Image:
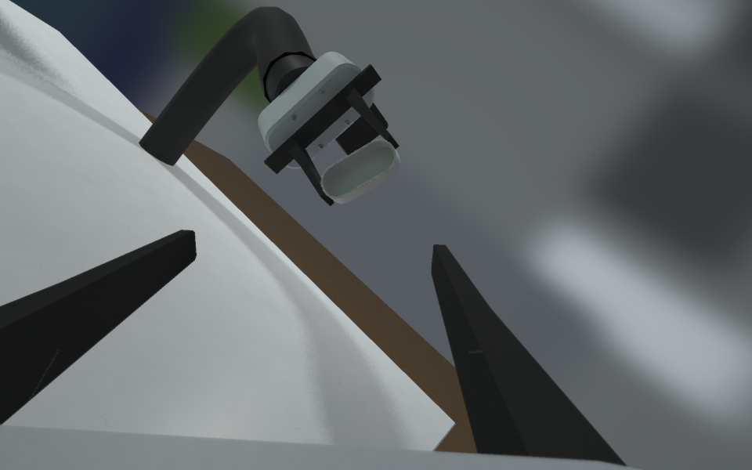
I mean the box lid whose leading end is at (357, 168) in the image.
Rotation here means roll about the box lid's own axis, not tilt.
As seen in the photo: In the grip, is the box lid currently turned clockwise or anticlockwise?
Clockwise
